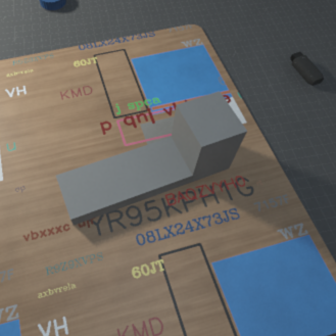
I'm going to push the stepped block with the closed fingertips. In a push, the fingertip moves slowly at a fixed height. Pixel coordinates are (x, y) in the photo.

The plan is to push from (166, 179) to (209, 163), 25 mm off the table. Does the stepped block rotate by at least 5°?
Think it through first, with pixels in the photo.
In the photo, it goes mostly right.
The center of mass is at (172, 155).
The push's line passes below the center of mass.
Pushing right, below the center of mass, turns it counterclockwise.
Answer: Yes
